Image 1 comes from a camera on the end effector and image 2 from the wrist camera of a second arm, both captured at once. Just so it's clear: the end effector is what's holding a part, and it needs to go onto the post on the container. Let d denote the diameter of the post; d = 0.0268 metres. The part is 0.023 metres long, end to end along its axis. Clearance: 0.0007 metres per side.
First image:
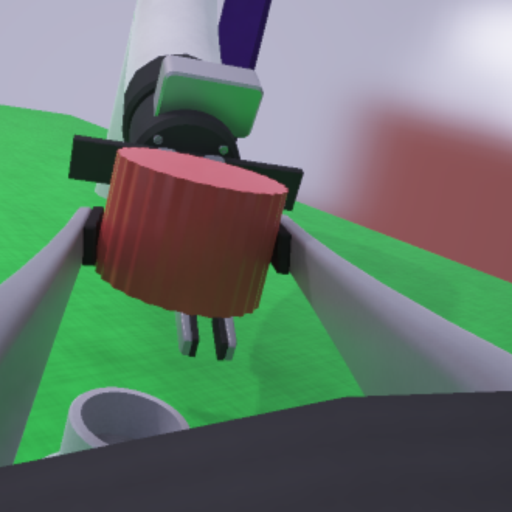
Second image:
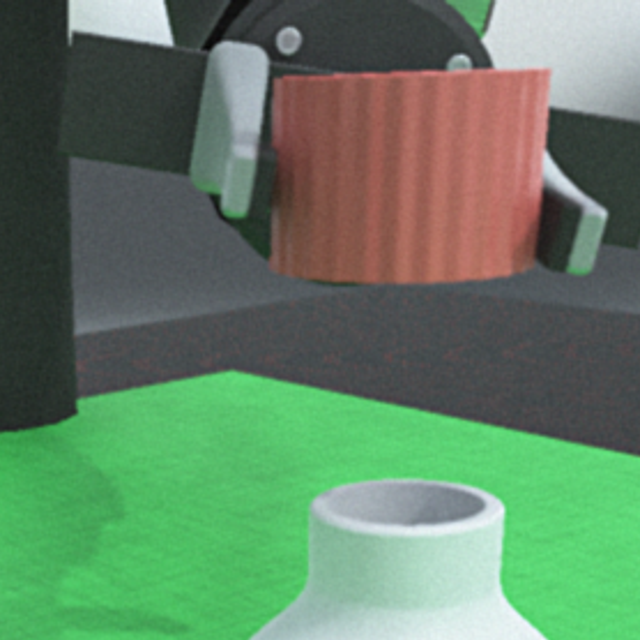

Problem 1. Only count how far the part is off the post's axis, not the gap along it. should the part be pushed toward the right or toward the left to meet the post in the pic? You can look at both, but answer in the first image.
toward the left
